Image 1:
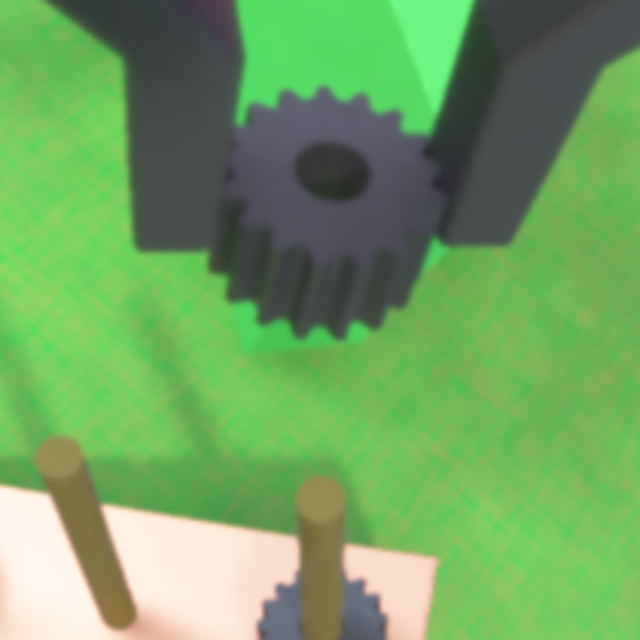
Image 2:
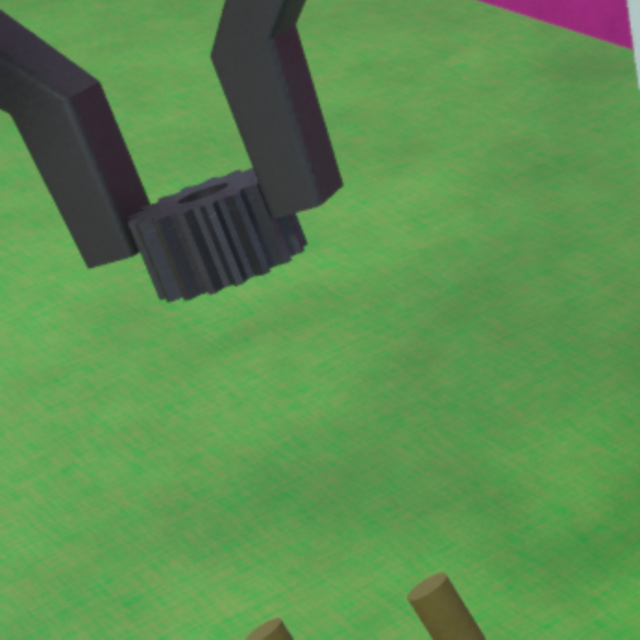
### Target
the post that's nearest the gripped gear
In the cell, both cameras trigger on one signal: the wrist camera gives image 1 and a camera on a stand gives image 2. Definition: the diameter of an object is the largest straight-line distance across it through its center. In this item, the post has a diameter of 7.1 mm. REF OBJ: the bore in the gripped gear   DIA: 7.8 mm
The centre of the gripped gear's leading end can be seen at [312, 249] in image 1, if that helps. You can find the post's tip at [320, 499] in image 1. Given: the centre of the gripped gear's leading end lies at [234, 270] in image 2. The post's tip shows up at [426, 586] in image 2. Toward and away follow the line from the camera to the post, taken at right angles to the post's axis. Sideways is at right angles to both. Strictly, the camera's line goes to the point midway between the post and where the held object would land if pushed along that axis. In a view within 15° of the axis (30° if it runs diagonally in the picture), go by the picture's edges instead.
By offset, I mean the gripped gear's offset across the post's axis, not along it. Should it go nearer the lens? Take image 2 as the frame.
Yes
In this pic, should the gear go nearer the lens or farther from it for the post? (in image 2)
Nearer
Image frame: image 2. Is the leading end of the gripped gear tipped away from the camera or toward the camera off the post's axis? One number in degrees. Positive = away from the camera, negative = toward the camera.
+4.7
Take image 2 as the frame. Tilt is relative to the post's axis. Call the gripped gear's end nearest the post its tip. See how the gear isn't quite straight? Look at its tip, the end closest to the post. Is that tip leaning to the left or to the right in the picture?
Left
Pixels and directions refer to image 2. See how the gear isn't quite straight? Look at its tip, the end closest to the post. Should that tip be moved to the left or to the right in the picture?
Right
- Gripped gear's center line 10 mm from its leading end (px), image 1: [328, 188]
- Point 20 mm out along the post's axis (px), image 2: [362, 482]
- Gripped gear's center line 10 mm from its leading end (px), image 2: [209, 209]
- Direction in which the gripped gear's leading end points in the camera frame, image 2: [0.29, 0.92, 0.26]
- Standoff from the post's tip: 58.5 mm
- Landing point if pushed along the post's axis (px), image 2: [428, 583]
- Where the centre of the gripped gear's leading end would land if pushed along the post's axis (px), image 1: [320, 493]
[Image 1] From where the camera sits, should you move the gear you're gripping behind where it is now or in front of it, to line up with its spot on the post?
In front
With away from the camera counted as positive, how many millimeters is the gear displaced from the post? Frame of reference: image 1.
0.9 mm
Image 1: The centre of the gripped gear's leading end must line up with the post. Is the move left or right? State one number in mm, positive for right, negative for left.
+0.1
